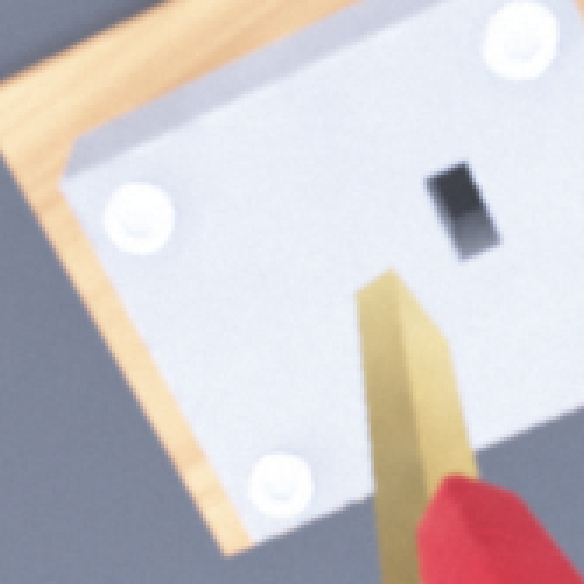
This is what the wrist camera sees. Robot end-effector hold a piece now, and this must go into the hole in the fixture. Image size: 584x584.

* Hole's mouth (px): (463, 213)
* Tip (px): (401, 317)
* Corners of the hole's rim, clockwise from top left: (422, 181), (466, 160), (504, 245), (460, 265)
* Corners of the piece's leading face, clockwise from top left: (353, 291), (392, 265), (450, 341), (411, 367)
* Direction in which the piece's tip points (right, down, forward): [0.00, -0.46, 0.89]
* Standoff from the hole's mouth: 0.018 m
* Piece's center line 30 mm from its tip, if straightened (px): (423, 474)
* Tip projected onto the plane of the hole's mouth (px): (392, 244)

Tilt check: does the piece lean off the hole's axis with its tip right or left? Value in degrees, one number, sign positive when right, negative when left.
0

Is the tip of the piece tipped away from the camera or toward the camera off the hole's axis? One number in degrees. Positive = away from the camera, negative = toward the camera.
0

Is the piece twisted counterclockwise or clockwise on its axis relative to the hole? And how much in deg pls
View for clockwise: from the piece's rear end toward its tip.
Counterclockwise, 11°

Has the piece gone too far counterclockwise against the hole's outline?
Yes

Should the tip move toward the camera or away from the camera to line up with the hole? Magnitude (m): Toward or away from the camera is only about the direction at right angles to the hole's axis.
Toward, 0.002 m
